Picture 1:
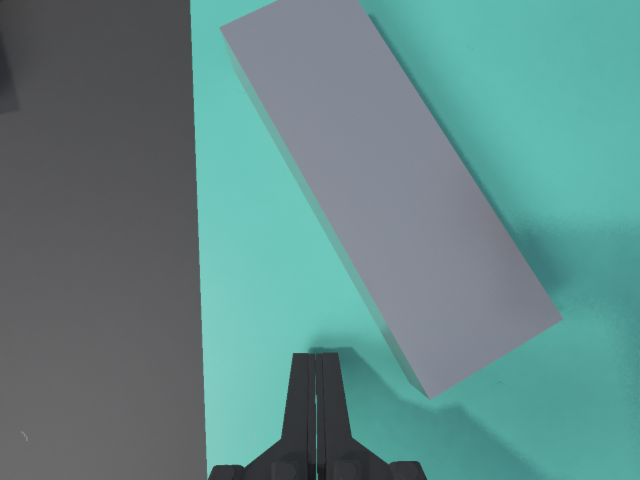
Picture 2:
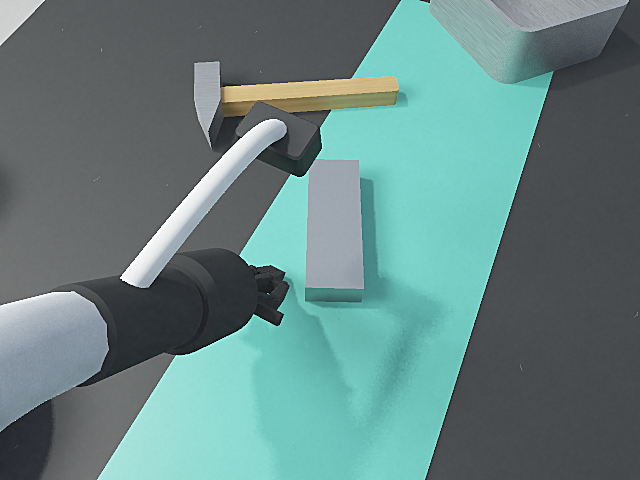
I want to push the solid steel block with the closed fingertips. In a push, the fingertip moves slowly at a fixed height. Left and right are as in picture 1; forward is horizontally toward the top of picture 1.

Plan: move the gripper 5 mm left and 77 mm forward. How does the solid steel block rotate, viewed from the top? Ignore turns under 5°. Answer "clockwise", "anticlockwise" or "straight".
clockwise

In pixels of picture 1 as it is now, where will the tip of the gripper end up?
(303, 154)

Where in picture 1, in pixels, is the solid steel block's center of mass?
(374, 176)

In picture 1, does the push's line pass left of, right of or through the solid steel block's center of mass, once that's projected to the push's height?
Left of it
